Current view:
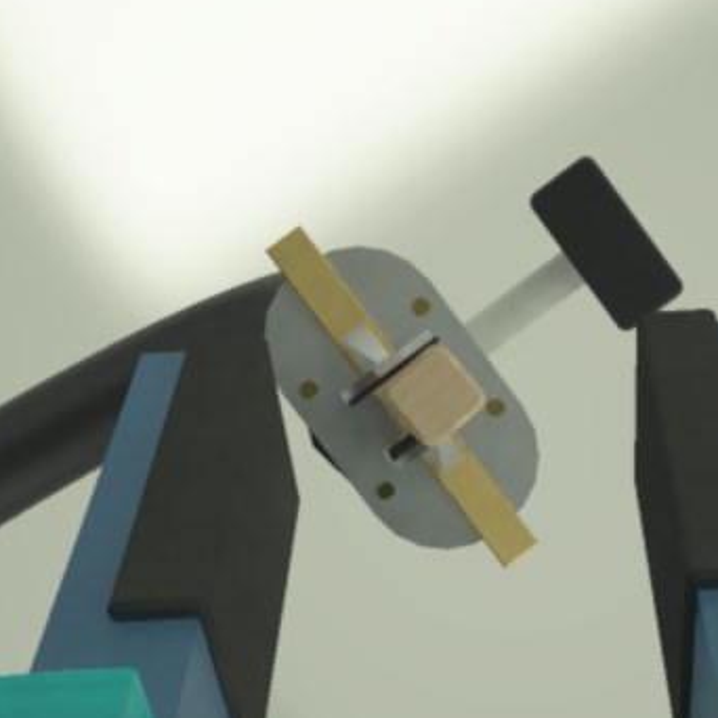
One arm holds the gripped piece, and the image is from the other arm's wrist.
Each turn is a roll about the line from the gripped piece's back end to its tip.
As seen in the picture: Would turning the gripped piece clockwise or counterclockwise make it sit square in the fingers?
clockwise
